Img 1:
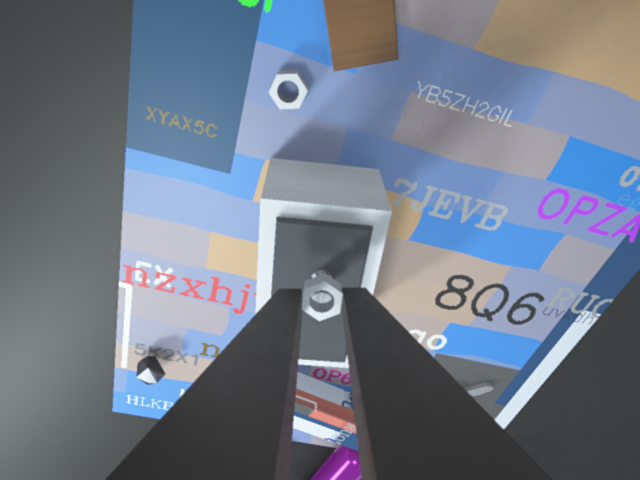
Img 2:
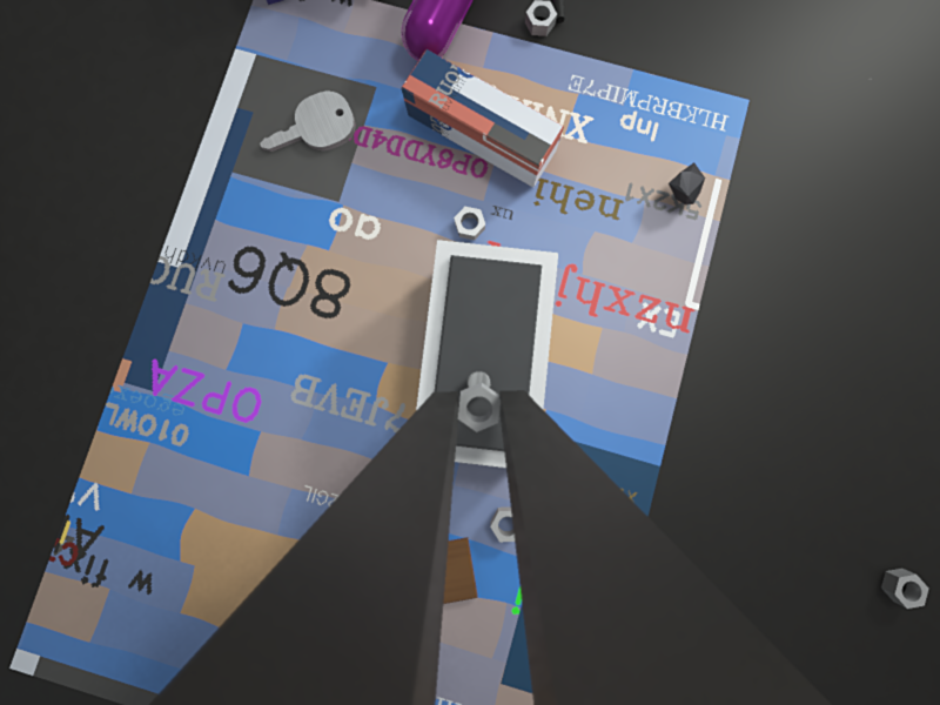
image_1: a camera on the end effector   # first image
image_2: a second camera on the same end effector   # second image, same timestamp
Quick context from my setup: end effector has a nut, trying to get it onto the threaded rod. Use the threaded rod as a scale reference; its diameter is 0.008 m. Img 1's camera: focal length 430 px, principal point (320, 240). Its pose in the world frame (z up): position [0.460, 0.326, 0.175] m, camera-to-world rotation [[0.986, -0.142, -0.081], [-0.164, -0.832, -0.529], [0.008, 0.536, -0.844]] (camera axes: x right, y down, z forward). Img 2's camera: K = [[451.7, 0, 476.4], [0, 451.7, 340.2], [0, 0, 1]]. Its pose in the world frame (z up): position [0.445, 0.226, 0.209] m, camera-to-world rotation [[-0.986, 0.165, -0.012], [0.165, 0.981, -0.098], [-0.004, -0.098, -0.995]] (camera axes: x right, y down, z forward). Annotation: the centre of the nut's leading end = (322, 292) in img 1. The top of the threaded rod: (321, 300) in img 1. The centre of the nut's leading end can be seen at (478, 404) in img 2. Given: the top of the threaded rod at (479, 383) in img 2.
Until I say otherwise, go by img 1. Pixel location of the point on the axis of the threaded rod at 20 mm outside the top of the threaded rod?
(322, 341)

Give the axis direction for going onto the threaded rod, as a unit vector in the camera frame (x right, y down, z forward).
[-0.01, -0.54, 0.84]

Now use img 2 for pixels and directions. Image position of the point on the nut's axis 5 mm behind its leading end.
(479, 408)

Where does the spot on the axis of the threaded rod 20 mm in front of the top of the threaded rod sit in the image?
(479, 382)

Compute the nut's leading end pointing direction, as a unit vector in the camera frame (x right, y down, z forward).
[-0.02, -0.11, 0.99]

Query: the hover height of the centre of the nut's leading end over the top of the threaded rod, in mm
4 mm

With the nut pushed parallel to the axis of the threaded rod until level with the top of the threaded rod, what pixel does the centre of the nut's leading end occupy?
(478, 403)

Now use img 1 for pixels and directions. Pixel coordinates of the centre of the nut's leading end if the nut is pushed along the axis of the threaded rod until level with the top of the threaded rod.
(322, 285)

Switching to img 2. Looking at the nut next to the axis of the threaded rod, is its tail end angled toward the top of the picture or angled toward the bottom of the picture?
down

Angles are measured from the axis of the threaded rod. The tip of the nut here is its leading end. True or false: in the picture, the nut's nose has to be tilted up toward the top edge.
False

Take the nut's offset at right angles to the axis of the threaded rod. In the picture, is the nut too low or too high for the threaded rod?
It's too low in the picture.

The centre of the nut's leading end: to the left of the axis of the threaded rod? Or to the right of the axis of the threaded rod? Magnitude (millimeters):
0 mm

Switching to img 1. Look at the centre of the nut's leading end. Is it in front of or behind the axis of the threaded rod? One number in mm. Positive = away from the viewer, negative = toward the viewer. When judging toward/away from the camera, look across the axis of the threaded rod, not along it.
-7

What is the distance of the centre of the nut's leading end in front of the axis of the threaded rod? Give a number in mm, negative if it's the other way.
7
